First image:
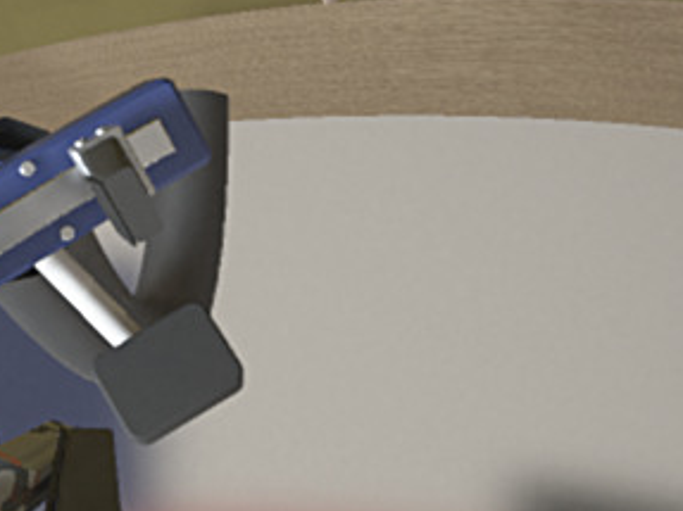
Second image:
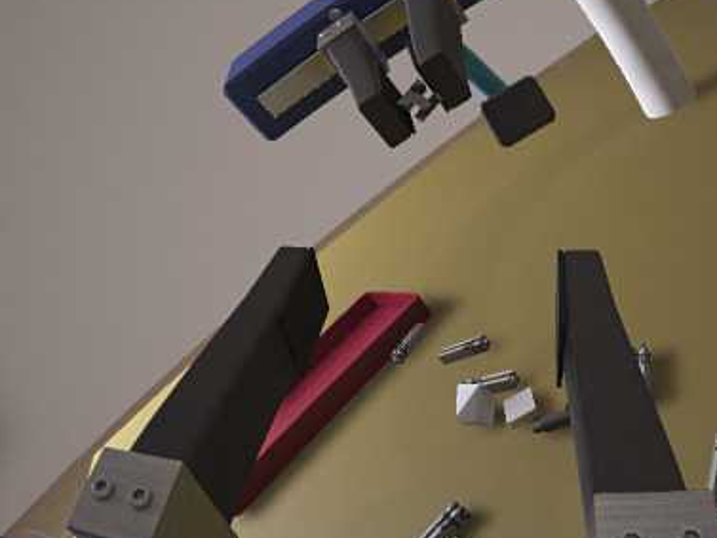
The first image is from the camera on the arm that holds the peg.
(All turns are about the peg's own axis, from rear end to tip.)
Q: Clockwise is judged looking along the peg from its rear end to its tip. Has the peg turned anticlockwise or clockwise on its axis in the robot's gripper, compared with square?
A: clockwise
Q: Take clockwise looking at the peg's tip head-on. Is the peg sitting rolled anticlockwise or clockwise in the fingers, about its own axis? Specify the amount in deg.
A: anticlockwise, 18 degrees
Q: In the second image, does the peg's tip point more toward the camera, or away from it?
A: toward
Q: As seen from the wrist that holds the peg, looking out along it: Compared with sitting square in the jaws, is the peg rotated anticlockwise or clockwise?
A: clockwise
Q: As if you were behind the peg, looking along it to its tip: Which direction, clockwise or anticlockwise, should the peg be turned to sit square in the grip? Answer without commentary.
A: anticlockwise
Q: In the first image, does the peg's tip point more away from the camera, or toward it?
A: away
